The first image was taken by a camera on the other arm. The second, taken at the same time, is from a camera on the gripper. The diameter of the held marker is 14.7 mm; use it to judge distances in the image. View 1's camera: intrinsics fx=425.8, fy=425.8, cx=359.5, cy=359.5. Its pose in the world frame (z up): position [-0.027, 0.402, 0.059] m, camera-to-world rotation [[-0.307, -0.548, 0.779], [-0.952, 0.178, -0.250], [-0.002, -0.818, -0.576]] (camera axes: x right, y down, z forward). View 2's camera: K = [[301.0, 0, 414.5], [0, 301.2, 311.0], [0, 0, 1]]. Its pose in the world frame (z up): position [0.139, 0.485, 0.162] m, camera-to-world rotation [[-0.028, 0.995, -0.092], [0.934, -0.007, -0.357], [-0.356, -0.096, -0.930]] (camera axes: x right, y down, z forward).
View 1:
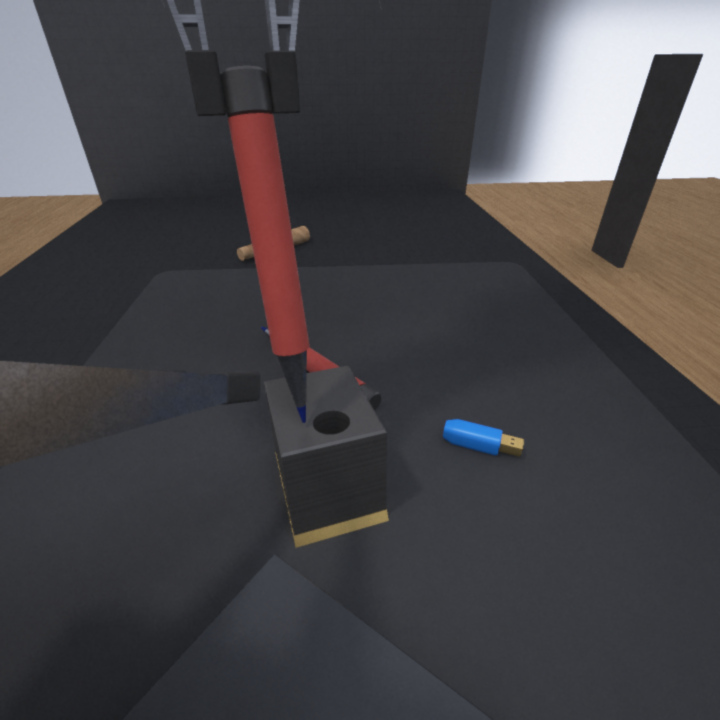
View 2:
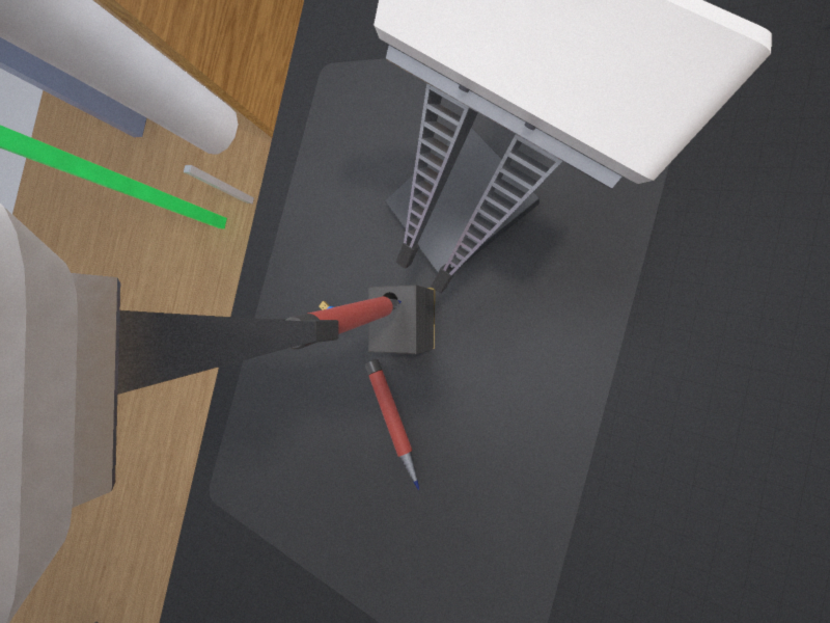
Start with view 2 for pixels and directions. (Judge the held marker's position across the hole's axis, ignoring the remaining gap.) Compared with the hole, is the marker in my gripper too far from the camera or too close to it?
It's too close to the camera.
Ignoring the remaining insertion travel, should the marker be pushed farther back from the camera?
Yes.
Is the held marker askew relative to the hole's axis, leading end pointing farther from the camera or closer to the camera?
farther
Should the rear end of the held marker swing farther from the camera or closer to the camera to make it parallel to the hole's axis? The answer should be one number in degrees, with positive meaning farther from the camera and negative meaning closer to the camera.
+3
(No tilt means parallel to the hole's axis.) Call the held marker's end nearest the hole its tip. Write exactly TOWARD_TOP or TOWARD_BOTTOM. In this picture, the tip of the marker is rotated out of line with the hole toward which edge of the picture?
TOWARD_TOP
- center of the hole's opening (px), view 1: [331, 422]
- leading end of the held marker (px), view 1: [304, 422]
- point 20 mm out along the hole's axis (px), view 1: [328, 384]
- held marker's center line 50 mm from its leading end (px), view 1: [284, 310]
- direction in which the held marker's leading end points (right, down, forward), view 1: [0.10, 0.92, 0.38]
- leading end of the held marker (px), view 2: [400, 301]
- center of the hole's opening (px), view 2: [389, 301]
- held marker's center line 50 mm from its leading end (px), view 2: [373, 309]
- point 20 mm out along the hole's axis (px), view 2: [378, 300]
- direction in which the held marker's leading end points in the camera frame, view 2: [0.33, -0.14, 0.93]
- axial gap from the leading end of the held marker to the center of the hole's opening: 0.0031 m
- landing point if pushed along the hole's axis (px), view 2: [402, 301]
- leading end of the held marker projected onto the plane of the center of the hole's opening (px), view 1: [304, 427]
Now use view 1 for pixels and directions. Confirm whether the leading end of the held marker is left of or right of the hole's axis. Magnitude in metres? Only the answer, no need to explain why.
left, 0.0118 m
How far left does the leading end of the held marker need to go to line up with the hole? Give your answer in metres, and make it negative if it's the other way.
-0.0118
